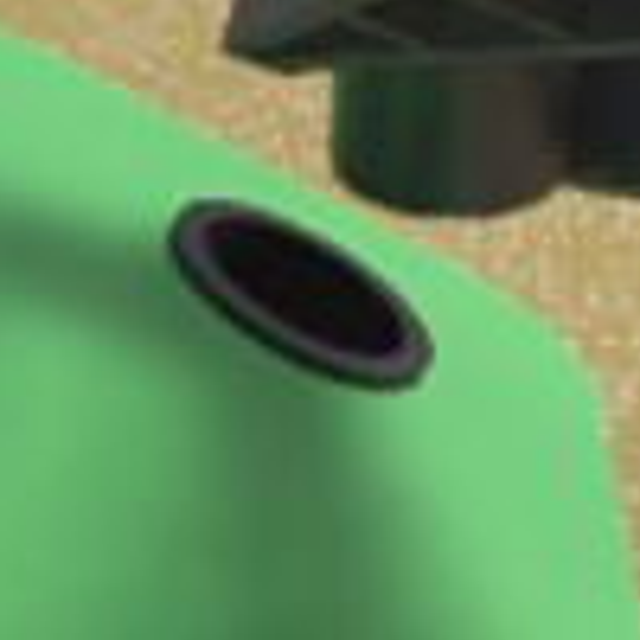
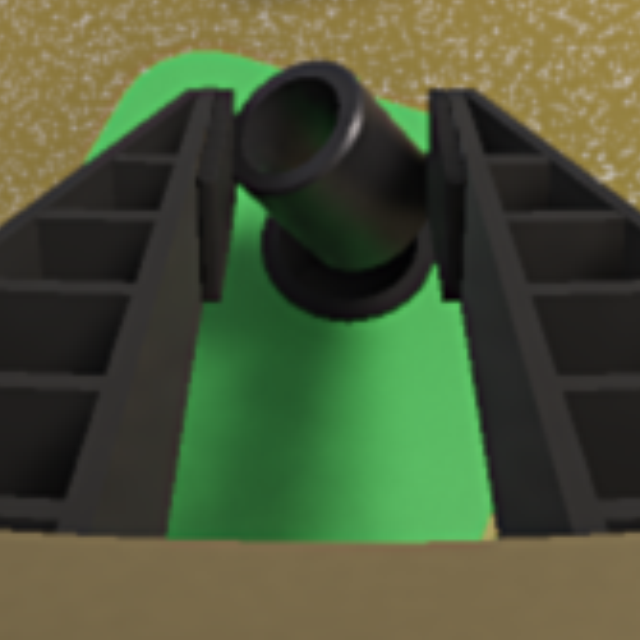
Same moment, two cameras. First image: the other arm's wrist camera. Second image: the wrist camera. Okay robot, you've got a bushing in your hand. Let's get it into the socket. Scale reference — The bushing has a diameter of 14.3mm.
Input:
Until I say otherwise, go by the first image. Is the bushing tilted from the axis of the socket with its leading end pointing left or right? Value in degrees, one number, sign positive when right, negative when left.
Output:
26

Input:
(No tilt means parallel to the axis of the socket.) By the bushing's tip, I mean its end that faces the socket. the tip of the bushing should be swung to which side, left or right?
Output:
left

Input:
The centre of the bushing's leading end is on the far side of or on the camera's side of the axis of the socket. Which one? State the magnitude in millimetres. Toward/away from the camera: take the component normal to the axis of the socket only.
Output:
camera's side, 1.8 mm

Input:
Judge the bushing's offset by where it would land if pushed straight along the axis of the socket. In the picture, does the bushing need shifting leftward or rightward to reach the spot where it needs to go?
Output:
It needs shifting leftward.

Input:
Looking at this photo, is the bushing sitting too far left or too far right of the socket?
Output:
It's sitting too far right.

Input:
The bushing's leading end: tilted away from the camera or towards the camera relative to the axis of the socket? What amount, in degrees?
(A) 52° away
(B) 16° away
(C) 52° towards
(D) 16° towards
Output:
B

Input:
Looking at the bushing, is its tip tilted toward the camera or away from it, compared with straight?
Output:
away

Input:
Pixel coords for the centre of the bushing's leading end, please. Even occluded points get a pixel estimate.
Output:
x=448, y=158

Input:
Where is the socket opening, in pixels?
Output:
x=306, y=285

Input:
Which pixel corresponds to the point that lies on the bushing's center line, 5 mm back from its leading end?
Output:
x=450, y=84

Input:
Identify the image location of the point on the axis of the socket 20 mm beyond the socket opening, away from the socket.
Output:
x=469, y=16

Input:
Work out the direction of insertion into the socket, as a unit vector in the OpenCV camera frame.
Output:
[-0.48, 0.81, 0.34]

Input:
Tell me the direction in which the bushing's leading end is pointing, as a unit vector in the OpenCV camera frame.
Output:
[0.01, 0.86, 0.51]

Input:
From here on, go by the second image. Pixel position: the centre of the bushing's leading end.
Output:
x=369, y=203

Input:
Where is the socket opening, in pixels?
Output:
x=348, y=239

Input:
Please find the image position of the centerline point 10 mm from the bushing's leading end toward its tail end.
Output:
x=316, y=150

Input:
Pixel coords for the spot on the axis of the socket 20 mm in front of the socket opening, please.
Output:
x=350, y=129

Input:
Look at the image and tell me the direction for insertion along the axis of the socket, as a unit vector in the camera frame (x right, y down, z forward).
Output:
[-0.02, 0.67, 0.74]

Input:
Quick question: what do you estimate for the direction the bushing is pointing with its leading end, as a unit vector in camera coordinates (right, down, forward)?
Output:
[0.48, 0.60, 0.64]

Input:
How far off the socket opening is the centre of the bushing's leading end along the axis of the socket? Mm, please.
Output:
12.3 mm

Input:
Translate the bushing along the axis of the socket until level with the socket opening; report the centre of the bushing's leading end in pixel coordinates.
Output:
x=367, y=266

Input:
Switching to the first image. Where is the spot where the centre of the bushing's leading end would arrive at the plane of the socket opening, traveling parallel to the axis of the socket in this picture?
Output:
x=346, y=322
